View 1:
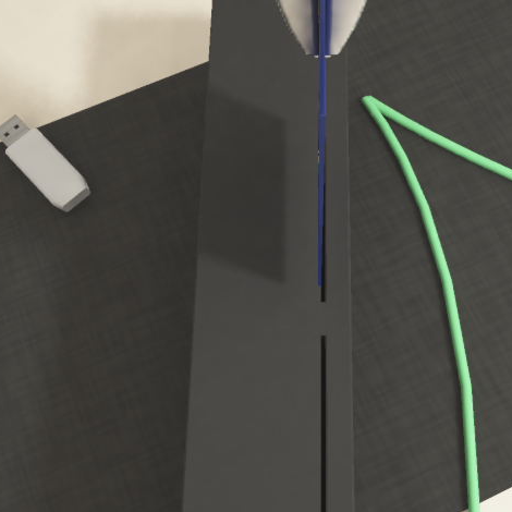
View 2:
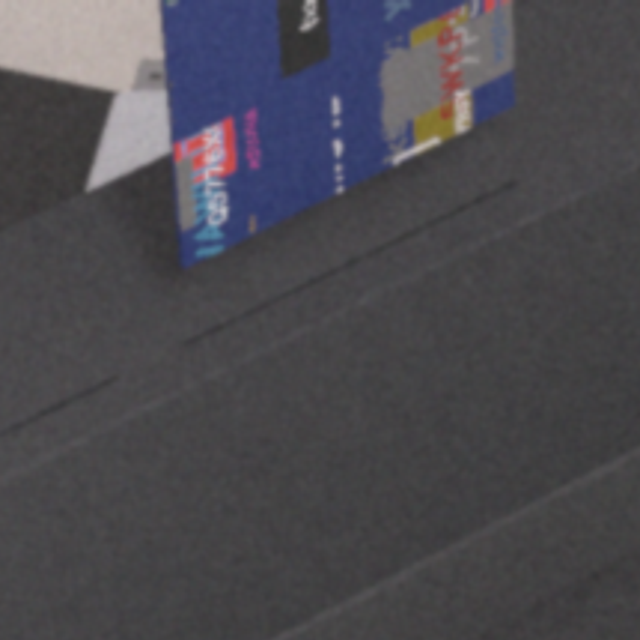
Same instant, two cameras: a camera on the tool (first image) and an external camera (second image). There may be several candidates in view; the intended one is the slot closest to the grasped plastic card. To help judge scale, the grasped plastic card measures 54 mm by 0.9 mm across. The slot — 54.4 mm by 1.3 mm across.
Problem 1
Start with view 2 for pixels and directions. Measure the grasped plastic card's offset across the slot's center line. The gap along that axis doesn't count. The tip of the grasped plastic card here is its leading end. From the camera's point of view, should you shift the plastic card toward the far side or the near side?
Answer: The near side
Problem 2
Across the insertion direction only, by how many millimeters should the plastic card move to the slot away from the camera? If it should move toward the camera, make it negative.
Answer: -2 mm
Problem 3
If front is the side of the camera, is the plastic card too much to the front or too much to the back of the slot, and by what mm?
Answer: Too much to the back, 2 mm.
